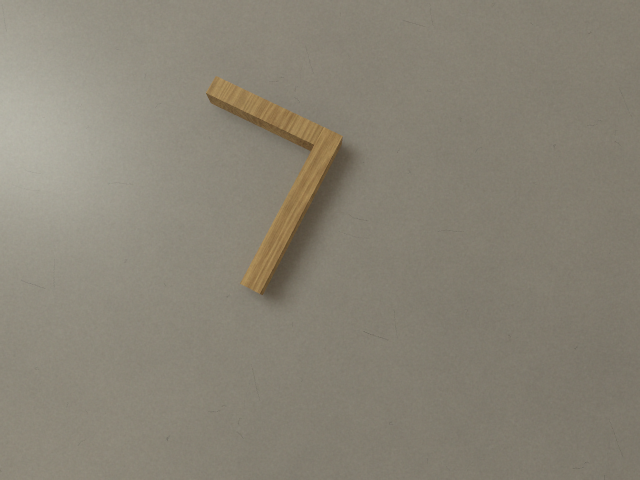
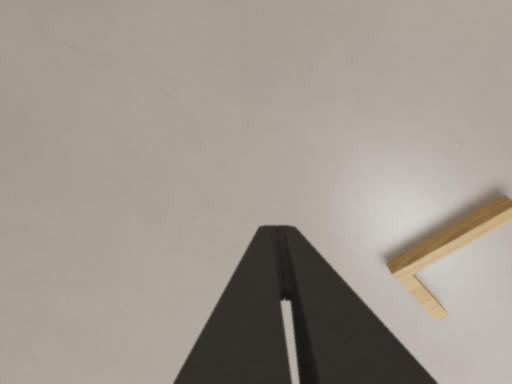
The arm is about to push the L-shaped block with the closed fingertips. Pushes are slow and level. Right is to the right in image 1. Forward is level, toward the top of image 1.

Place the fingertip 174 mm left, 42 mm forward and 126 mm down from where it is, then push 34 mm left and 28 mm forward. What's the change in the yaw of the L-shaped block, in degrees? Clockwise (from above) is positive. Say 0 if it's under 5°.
0
